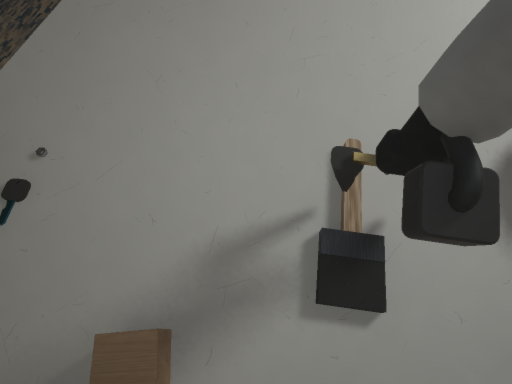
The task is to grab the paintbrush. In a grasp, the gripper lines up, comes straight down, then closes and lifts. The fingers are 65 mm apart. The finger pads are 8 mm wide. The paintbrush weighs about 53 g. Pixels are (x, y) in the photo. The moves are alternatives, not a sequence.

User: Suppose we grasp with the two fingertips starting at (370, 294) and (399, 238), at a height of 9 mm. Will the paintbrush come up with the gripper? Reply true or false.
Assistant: false

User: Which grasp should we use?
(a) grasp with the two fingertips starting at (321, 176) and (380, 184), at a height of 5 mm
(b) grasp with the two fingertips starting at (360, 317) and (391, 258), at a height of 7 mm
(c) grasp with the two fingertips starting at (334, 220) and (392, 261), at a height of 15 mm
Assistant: (a)

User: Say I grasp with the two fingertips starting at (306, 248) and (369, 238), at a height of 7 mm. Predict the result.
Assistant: A finger hits the paintbrush on the way in.

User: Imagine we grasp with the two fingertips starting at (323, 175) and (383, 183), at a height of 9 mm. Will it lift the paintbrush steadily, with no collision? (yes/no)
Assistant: yes

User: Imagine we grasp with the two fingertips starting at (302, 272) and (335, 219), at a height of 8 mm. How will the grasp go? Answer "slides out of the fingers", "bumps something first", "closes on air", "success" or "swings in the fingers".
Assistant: slides out of the fingers

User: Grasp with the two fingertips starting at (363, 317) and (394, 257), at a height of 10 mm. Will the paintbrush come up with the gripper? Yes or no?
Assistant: No

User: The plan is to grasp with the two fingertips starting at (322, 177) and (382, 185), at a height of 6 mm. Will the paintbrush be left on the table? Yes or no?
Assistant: No

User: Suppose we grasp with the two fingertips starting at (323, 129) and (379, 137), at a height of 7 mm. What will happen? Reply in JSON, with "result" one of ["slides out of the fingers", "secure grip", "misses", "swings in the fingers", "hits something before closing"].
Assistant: {"result": "misses"}

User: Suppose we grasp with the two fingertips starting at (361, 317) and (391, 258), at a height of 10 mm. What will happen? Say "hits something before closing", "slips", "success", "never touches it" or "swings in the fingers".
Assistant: slips
